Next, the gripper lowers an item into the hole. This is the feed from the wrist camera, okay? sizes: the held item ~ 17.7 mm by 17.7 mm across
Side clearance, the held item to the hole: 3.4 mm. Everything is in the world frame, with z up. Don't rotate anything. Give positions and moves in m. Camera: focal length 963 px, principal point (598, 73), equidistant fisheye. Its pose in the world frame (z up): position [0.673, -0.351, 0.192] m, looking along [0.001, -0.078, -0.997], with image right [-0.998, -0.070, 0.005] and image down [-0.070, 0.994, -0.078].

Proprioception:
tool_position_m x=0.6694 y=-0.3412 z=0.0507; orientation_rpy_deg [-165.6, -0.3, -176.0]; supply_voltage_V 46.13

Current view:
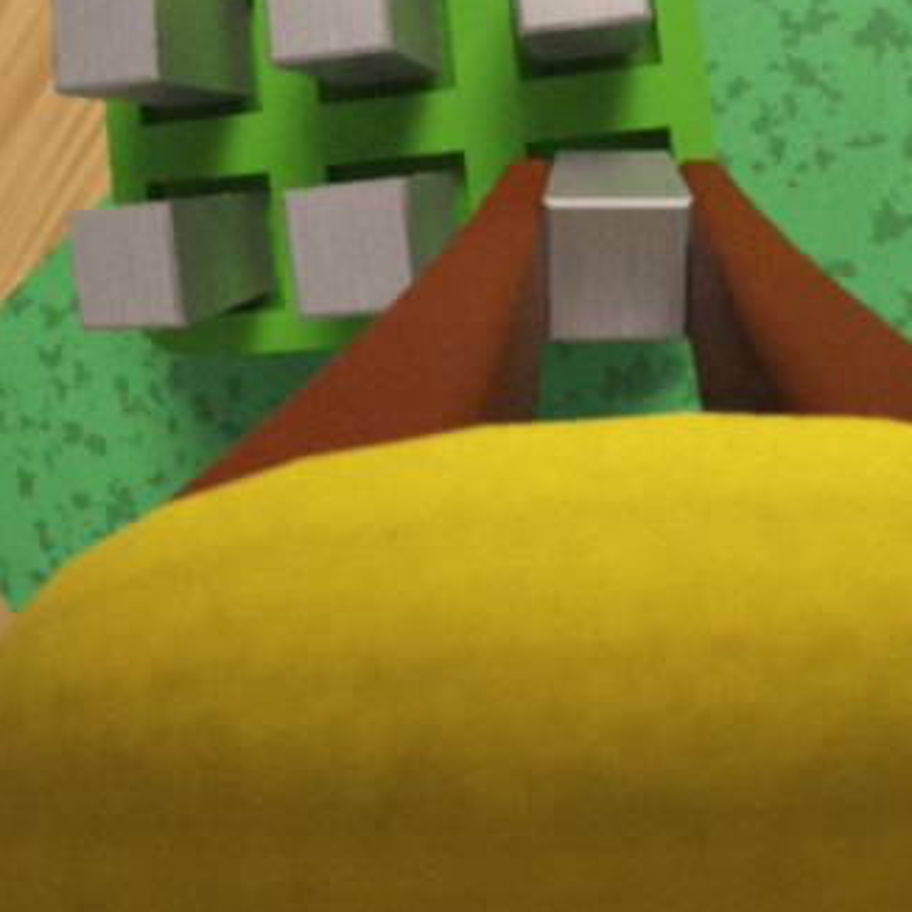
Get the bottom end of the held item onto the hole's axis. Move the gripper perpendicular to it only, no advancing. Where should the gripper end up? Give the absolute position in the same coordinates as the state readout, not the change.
x=0.6704 y=-0.3405 z=0.0507
